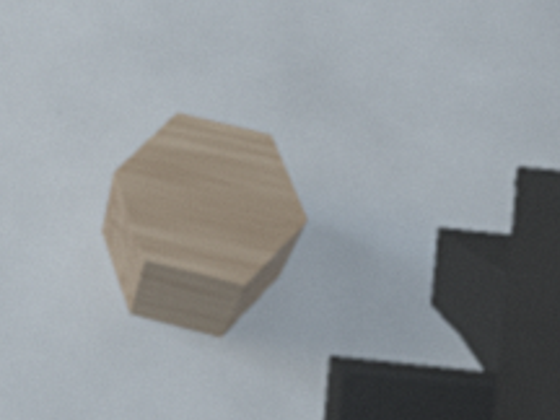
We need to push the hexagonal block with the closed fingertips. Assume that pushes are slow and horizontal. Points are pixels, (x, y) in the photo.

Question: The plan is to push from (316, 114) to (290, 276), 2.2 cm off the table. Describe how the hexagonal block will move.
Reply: It slides, and turns clockwise by about 25° (seen from above).
